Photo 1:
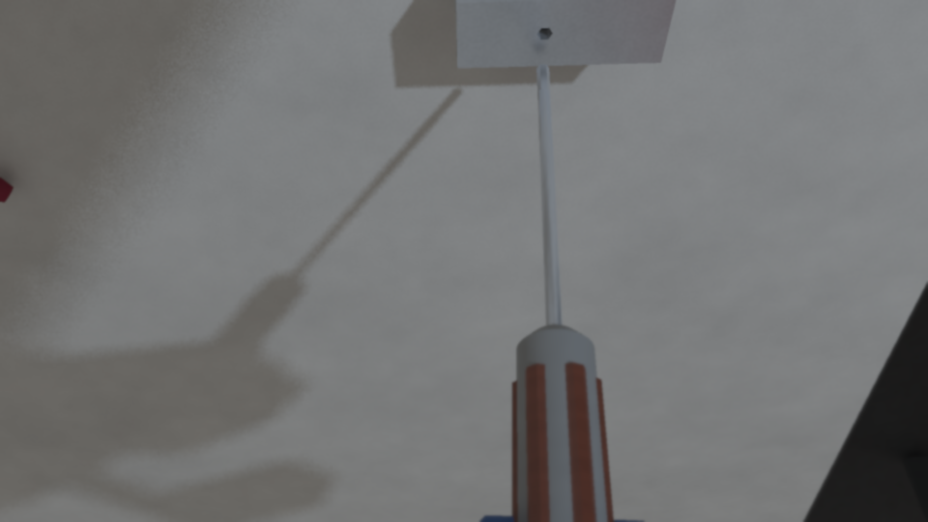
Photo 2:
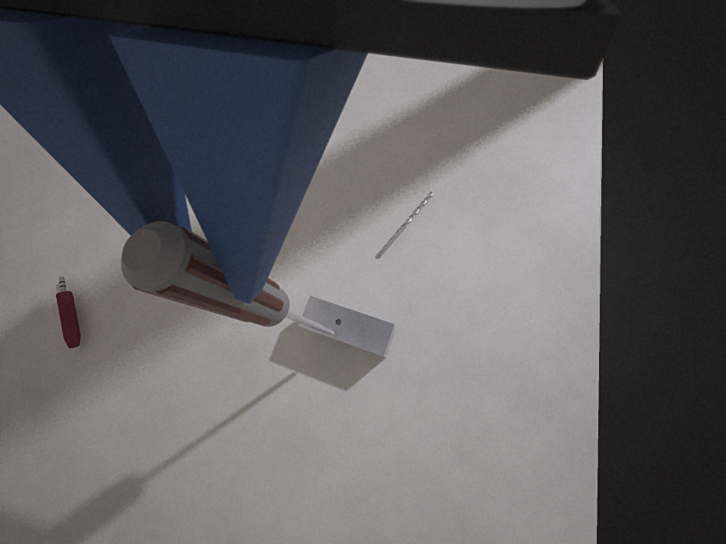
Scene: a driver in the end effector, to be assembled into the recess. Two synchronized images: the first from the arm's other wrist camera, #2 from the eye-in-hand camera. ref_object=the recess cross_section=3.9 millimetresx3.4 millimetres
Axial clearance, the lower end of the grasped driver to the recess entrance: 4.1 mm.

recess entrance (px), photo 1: [544, 33]
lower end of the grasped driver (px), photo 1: [542, 68]
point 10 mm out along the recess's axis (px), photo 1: [548, 58]
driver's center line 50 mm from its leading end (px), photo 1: [549, 214]
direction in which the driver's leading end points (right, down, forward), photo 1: [0.04, -0.78, 0.62]
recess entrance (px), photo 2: [338, 322]
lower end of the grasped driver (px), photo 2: [332, 333]
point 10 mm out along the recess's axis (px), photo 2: [335, 320]
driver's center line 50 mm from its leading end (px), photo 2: [302, 320]
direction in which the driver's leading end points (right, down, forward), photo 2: [0.19, 0.28, 0.94]
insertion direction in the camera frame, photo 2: [0.13, 0.25, 0.96]
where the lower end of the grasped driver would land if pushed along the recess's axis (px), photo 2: [333, 334]
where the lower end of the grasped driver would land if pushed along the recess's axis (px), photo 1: [541, 58]
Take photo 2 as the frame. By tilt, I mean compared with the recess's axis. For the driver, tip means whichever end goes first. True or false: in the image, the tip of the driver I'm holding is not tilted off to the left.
True
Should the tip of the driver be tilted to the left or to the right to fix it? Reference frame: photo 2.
The tip should be tilted to the left.
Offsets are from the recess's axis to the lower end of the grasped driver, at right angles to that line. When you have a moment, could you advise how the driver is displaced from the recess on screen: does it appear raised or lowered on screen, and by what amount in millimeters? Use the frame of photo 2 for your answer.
Lowered, 7 mm
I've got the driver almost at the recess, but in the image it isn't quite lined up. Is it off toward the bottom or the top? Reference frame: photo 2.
bottom
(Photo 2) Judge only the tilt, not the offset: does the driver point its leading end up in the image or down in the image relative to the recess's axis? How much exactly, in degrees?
down, 2 deg
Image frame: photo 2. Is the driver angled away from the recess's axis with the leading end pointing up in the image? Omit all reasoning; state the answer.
no
